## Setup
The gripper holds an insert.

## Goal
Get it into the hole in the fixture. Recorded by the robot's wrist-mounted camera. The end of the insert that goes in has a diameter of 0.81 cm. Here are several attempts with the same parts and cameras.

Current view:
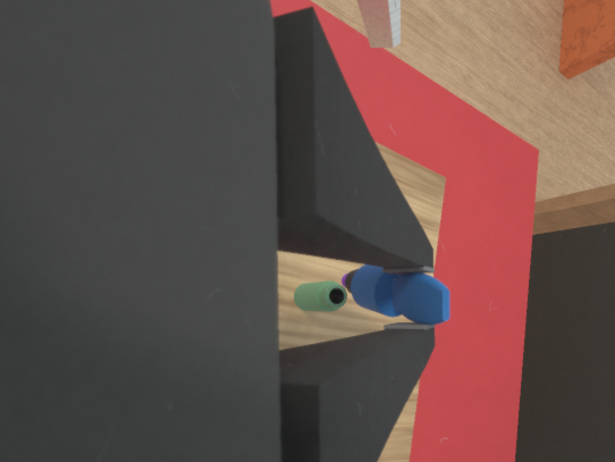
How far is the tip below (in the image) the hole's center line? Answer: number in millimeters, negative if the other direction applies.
-8
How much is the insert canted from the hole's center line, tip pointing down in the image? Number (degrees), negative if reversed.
-9
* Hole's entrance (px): (336, 296)
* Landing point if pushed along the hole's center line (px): (345, 280)

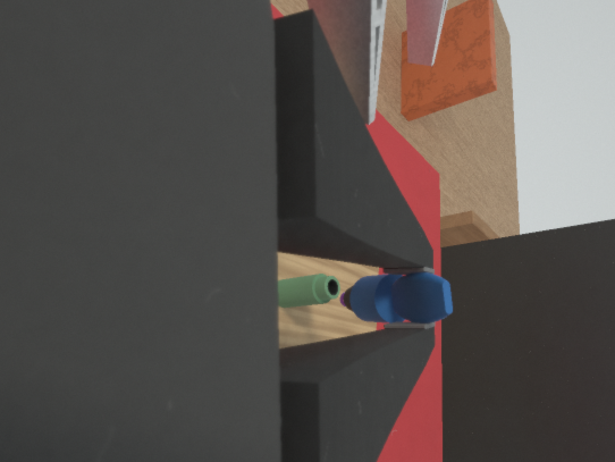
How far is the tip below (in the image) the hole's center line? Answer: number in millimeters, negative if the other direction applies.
7
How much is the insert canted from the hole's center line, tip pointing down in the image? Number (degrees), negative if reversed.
-2
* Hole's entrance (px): (333, 287)
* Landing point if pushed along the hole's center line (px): (333, 300)

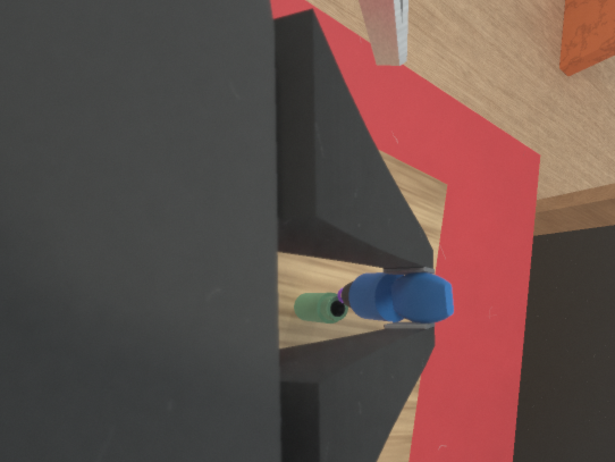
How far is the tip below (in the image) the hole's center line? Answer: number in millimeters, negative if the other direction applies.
-7
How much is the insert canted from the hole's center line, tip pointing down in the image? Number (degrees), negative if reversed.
-1
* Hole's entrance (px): (337, 308)
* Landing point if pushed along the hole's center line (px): (343, 295)

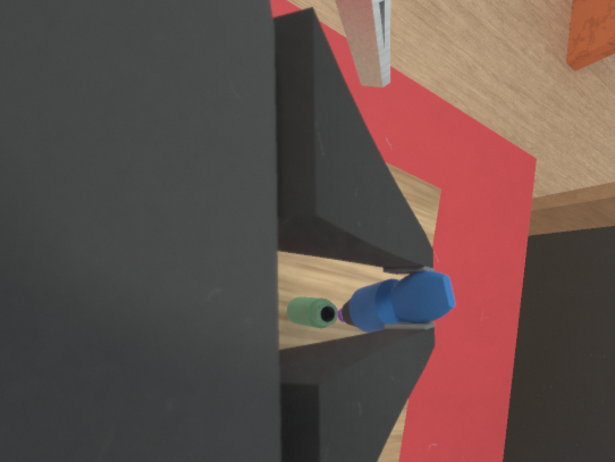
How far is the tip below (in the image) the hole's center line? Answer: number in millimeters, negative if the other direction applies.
-1
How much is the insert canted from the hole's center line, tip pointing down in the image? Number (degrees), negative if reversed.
10
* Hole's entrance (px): (327, 314)
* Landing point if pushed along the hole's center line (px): (334, 313)

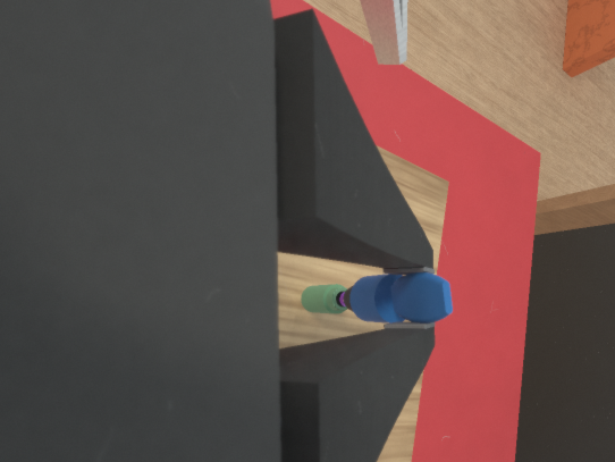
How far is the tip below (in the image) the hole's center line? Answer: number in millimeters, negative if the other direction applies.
0
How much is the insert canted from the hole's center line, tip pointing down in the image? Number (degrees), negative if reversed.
0
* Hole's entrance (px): (343, 299)
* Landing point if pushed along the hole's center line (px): (340, 299)

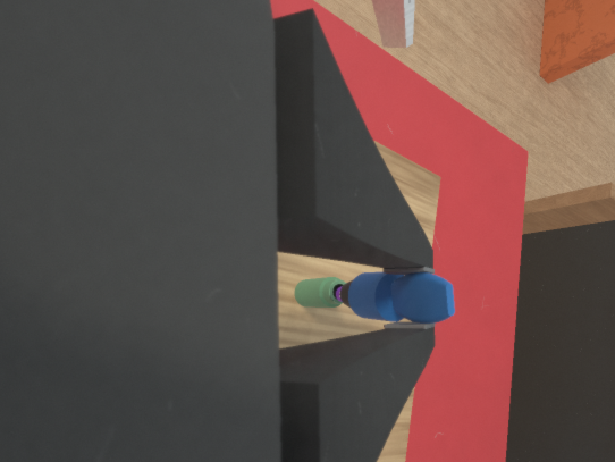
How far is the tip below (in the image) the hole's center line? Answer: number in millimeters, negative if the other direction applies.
1
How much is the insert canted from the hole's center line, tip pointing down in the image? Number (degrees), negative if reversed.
-3
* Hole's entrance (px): (340, 291)
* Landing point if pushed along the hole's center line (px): (339, 294)
